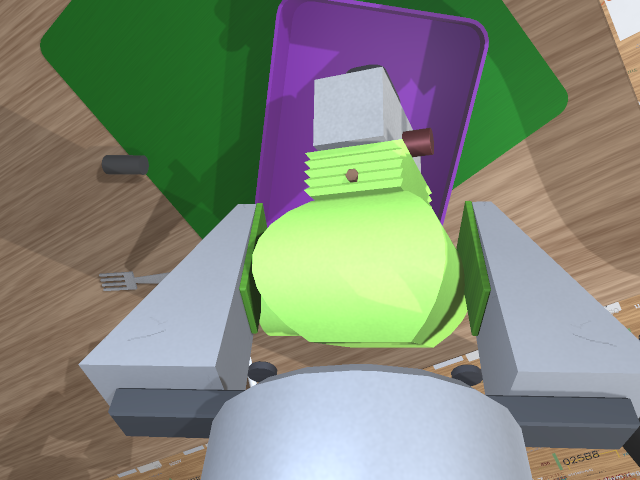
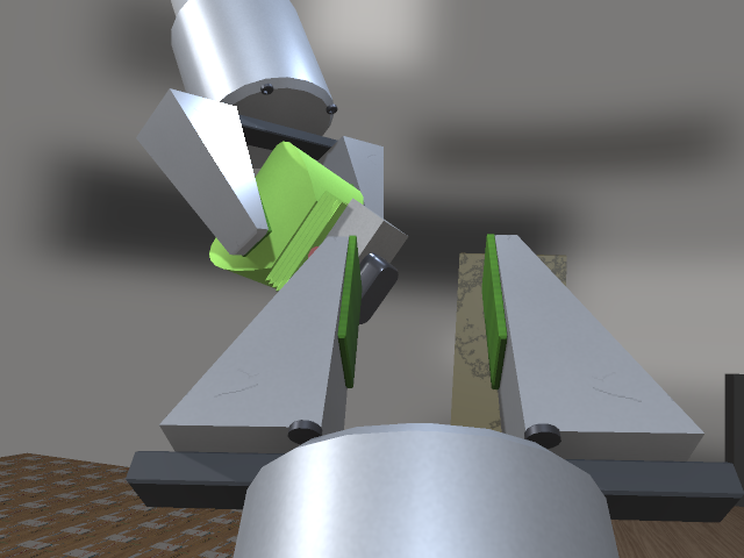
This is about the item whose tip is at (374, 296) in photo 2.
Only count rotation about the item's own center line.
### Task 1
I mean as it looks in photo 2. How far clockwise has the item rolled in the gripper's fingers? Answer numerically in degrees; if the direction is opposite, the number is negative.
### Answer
16.7

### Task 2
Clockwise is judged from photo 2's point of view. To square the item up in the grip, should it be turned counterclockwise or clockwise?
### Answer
counterclockwise

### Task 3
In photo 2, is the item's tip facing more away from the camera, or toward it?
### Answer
toward
